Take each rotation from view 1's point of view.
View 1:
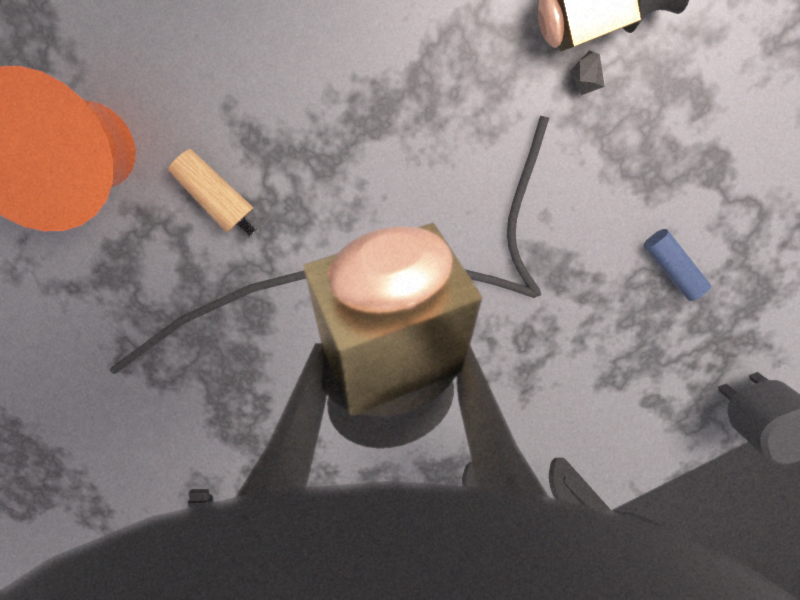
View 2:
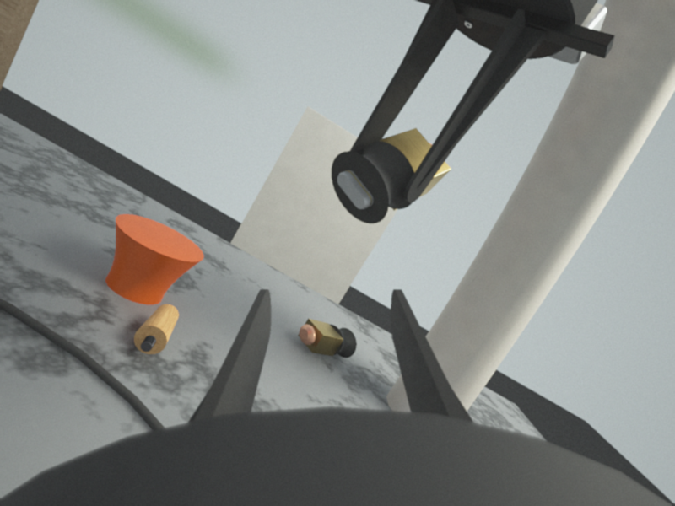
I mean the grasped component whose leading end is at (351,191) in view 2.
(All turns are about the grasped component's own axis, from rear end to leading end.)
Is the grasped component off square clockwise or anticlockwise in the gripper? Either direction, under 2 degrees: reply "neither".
Anticlockwise
